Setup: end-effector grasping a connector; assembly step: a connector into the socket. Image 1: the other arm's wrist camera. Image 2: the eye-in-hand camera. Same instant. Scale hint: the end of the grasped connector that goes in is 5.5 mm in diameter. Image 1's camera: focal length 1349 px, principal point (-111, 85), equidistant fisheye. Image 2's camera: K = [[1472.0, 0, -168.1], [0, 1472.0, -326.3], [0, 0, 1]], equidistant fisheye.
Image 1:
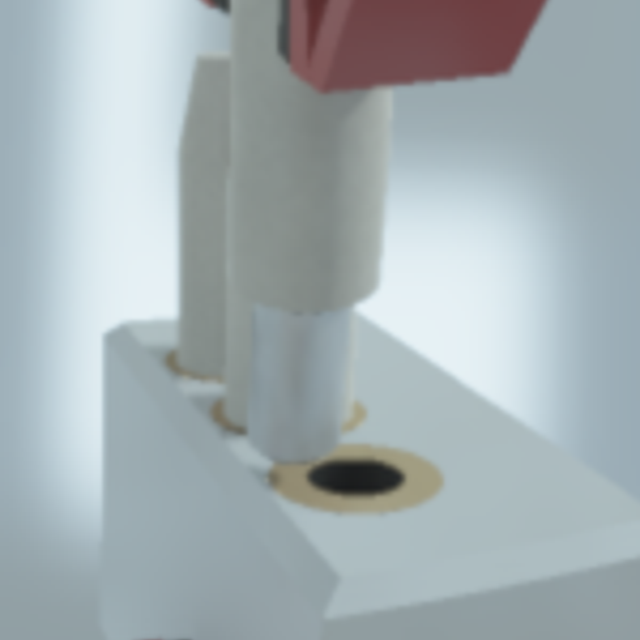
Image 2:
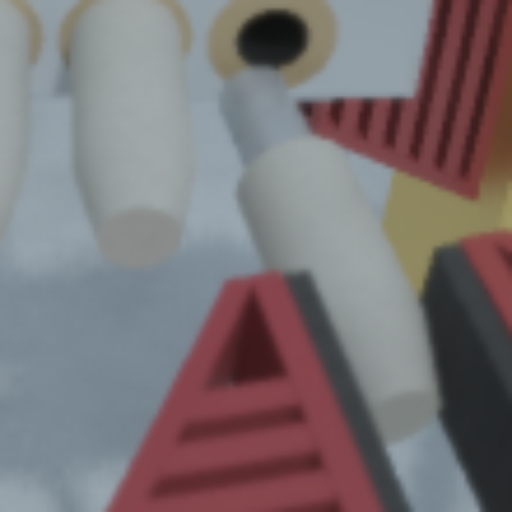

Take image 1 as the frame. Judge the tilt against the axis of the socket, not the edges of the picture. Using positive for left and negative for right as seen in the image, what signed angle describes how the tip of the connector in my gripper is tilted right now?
2°
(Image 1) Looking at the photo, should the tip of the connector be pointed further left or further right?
It should be pointed further right.
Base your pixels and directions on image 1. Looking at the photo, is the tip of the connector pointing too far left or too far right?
It's pointing too far left.
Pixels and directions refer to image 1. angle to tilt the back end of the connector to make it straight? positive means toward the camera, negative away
-11°
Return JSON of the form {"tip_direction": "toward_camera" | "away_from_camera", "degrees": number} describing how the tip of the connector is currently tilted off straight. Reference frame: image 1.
{"tip_direction": "away_from_camera", "degrees": 11}
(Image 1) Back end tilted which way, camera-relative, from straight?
Toward the camera.
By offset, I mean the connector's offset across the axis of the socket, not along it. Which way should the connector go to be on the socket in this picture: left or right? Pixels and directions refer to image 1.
right
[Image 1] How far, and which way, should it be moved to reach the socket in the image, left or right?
3.8 mm right
